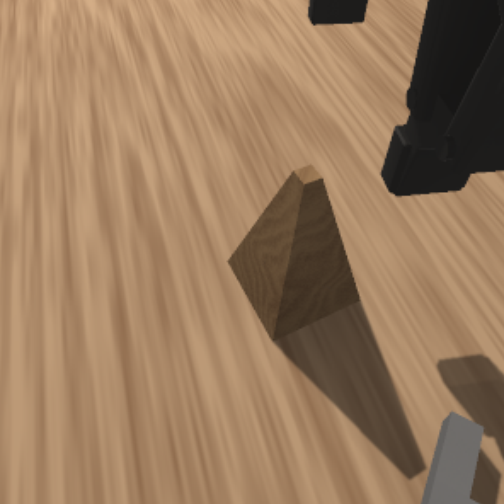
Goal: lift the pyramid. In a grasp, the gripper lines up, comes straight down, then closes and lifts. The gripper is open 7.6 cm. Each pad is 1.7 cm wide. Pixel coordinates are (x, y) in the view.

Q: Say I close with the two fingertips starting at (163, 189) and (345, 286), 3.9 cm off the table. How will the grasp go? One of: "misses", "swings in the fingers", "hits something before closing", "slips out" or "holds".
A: slips out
